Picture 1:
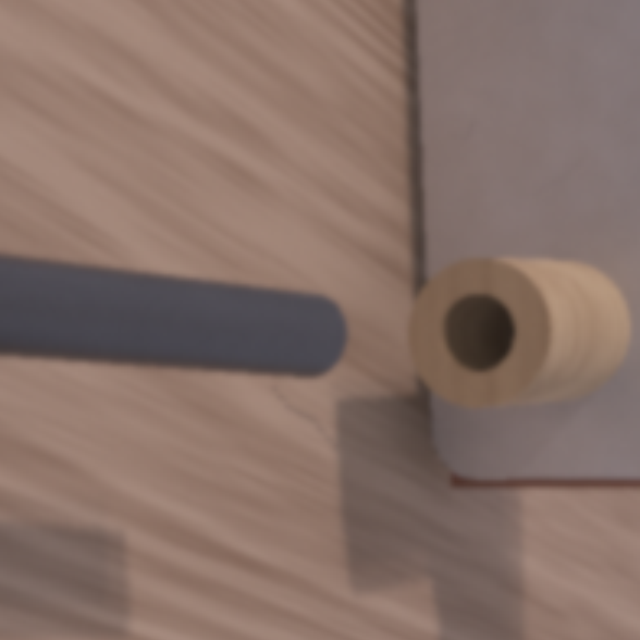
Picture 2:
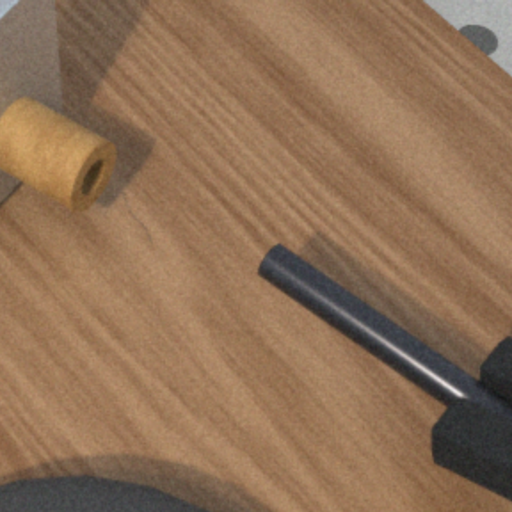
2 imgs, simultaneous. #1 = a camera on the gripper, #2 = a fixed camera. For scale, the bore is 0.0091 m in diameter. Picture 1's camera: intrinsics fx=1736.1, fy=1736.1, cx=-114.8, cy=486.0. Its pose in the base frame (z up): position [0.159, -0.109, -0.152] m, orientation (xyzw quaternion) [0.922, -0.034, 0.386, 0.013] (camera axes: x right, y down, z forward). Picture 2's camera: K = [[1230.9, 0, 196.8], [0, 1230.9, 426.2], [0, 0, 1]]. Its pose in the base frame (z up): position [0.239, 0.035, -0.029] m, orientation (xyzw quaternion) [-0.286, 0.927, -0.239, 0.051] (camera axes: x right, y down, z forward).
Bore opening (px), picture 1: [477, 332]
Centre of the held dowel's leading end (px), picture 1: [312, 336]
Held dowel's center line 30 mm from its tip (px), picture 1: [101, 315]
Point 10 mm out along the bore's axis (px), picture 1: [435, 333]
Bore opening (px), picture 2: [93, 177]
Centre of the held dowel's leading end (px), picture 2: [268, 258]
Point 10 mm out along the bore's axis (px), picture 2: [130, 198]
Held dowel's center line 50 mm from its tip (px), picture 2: [467, 397]
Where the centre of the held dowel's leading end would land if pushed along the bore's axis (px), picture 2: [93, 160]
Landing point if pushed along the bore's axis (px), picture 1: [522, 331]
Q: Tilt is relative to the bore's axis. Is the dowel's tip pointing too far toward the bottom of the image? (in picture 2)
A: No
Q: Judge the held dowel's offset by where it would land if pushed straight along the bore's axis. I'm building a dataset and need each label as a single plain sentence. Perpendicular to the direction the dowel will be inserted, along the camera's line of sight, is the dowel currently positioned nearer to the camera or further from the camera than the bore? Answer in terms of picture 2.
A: It is positioned nearer to the camera.
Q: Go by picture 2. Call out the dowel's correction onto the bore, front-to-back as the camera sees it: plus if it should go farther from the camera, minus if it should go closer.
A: +4.4 mm
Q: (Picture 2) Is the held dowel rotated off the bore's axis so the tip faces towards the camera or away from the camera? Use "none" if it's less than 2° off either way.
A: none
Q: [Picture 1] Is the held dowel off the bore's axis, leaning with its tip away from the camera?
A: No
